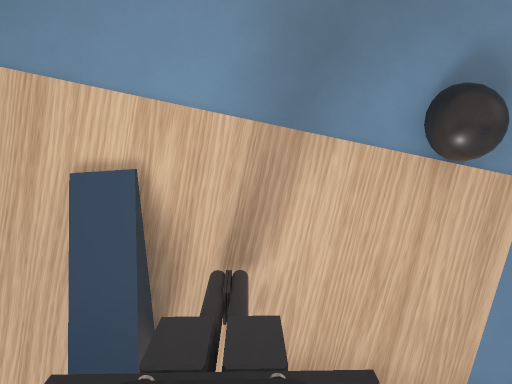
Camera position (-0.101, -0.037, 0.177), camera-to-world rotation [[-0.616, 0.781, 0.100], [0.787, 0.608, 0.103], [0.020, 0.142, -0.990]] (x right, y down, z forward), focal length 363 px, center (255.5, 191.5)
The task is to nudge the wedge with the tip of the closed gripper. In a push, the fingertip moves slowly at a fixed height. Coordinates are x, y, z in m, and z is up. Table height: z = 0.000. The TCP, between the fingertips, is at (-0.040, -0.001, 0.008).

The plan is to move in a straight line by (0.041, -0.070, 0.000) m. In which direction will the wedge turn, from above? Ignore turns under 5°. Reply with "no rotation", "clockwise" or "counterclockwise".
counterclockwise

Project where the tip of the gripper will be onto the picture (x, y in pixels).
(61, 263)

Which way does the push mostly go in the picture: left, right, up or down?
left

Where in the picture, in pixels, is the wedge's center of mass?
(111, 295)
